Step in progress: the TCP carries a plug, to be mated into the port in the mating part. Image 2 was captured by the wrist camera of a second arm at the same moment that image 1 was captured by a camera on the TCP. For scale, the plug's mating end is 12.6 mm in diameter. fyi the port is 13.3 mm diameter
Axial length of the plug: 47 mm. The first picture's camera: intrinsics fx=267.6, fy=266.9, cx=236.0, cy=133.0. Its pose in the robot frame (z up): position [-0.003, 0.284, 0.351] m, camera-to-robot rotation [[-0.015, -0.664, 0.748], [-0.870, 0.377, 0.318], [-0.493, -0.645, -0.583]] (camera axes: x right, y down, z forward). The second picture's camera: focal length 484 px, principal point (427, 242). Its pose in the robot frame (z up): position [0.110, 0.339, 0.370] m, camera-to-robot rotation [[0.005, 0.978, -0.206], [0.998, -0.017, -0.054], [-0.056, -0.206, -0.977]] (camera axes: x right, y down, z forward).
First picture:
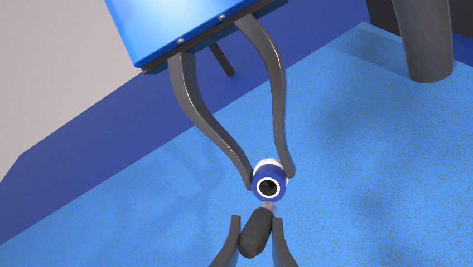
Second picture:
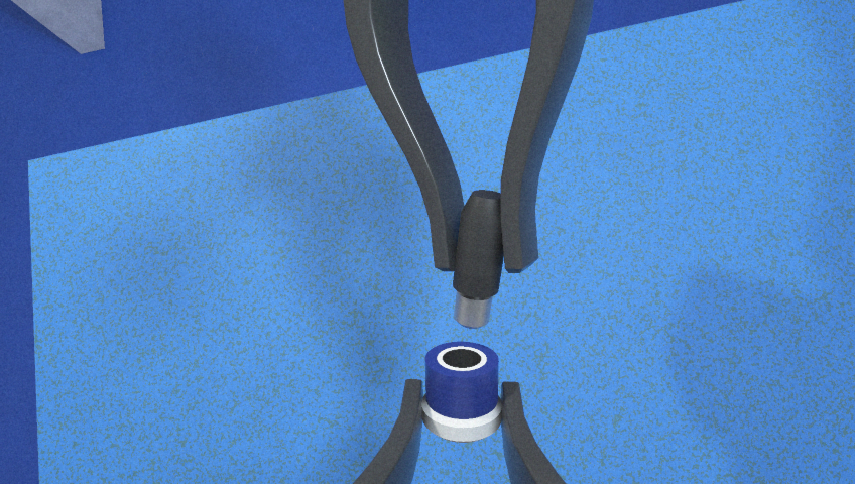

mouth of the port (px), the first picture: (268, 187)
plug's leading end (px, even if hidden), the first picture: (269, 207)
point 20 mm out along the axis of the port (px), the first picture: (264, 203)
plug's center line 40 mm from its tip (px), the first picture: (251, 242)
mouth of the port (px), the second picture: (461, 358)
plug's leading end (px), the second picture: (470, 322)
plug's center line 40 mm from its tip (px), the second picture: (485, 215)
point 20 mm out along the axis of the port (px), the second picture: (461, 302)
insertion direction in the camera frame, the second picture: [0.02, 0.97, 0.26]
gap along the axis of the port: 8.3 mm
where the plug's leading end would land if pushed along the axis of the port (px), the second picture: (470, 343)
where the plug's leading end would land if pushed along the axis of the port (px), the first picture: (270, 201)
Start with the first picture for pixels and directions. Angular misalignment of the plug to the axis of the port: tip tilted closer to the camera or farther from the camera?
farther
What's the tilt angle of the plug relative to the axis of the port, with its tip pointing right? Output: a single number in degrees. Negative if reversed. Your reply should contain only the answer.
9
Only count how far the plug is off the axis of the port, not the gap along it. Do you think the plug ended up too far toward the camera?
No
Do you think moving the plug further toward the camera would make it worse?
No
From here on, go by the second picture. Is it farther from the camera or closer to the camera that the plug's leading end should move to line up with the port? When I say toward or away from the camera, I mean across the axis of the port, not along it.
closer
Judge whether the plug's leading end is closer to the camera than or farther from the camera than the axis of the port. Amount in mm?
farther, 10.7 mm
